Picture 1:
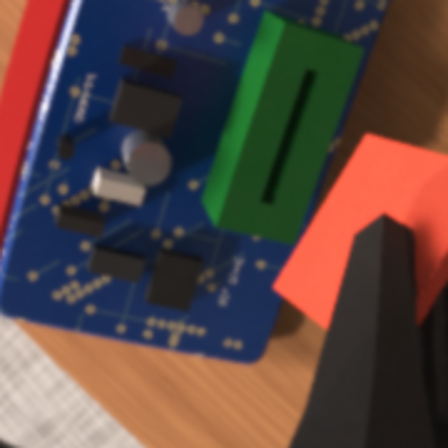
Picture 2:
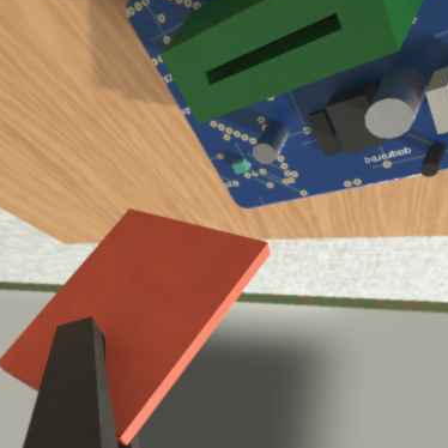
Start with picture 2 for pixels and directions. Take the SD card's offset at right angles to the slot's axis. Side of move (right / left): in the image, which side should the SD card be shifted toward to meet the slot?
Left
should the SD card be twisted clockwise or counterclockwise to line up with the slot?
counterclockwise
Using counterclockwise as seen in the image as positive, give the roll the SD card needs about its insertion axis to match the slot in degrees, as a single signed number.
17
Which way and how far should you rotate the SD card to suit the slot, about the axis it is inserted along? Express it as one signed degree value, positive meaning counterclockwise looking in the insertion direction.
+17°
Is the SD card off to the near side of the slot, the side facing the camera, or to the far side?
far
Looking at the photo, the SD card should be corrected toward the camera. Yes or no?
Yes
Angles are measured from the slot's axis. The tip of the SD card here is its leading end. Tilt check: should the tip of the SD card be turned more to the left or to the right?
left
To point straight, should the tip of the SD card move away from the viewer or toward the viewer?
away
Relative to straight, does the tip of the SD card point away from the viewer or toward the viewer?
toward
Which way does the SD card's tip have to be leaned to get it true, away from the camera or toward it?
Away
